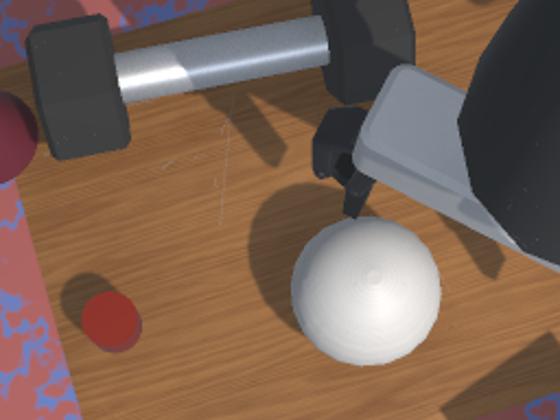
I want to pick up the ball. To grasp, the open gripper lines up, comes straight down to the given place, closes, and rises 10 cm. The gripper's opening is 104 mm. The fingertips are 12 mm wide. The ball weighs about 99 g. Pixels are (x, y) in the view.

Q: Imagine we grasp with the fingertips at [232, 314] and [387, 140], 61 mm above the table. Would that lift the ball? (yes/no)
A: no
